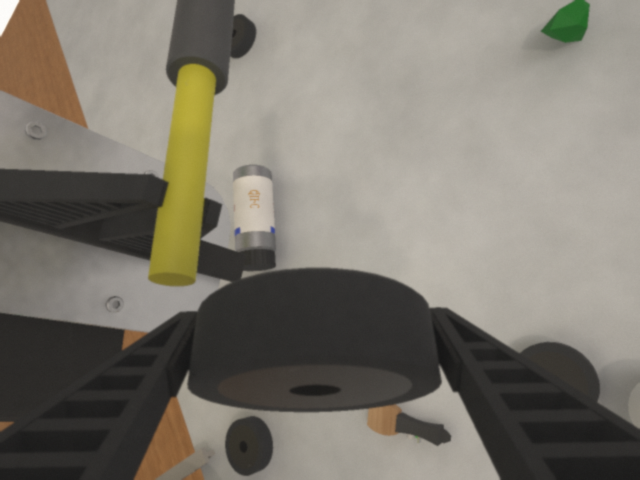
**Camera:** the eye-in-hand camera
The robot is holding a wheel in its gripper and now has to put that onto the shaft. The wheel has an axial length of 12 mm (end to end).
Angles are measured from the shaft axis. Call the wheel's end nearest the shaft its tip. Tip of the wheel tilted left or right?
Right

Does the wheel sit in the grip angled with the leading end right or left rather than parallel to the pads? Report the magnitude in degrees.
0°

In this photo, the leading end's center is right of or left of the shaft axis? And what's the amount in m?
0.0254 m right

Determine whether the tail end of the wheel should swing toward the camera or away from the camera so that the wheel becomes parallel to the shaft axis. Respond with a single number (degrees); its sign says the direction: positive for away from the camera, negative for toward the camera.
8

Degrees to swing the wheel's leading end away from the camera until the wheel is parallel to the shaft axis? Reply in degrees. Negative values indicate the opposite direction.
-8

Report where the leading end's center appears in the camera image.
x=314, y=317

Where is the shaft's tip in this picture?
x=172, y=279

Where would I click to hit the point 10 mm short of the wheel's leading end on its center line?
x=314, y=375

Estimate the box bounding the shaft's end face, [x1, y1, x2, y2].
[147, 272, 195, 286]

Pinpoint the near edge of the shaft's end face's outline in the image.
x=168, y=272

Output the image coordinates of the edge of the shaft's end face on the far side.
x=175, y=286

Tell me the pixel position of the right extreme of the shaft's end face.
x=195, y=280

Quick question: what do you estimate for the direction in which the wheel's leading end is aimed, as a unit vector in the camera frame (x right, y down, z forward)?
[-0.02, -0.84, 0.54]

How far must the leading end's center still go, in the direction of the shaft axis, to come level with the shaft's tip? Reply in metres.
0.0069 m

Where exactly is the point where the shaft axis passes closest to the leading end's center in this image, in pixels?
x=167, y=318

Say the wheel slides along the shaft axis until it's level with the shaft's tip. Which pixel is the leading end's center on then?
x=313, y=280

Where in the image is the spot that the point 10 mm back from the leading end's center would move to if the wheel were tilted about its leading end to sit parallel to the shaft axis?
x=315, y=376

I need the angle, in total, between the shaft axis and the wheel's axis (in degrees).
8
